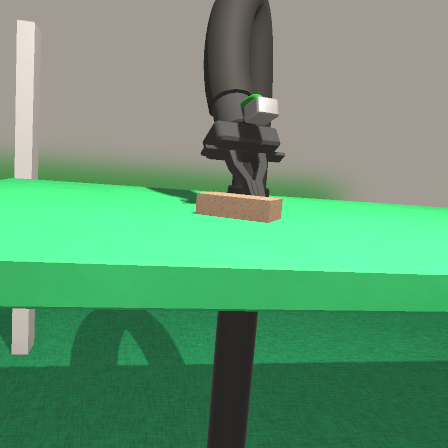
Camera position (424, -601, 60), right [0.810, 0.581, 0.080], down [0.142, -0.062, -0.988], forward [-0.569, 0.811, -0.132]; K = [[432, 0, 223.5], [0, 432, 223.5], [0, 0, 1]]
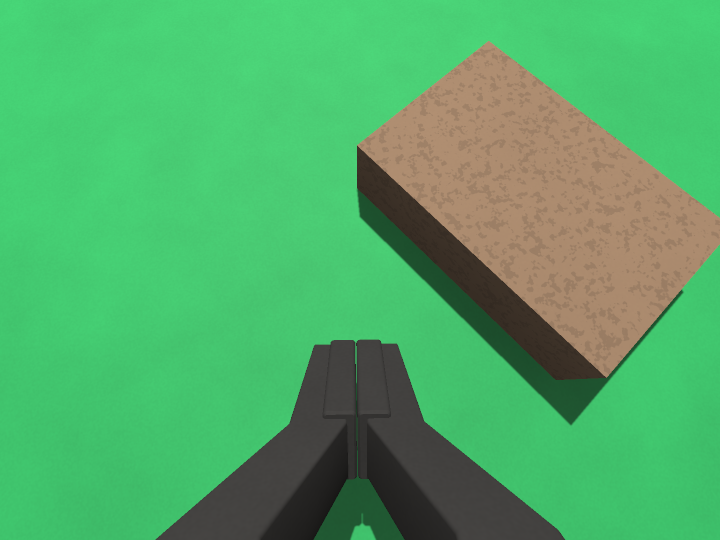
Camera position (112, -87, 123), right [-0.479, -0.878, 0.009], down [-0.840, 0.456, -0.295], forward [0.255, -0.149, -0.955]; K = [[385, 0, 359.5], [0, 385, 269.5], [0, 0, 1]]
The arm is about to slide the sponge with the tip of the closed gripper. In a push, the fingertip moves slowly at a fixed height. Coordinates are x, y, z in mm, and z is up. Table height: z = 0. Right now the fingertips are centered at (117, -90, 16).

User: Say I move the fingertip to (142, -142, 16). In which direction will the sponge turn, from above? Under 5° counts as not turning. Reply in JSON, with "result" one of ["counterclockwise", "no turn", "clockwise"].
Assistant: {"result": "clockwise"}

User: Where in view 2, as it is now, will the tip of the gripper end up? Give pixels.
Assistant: (466, 212)

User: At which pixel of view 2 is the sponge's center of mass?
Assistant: (521, 205)

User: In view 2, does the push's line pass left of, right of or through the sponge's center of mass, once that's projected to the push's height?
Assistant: Left of it

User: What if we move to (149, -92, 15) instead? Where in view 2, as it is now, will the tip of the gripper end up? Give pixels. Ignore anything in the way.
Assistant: (310, 267)

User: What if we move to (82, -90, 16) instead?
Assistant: (423, 494)
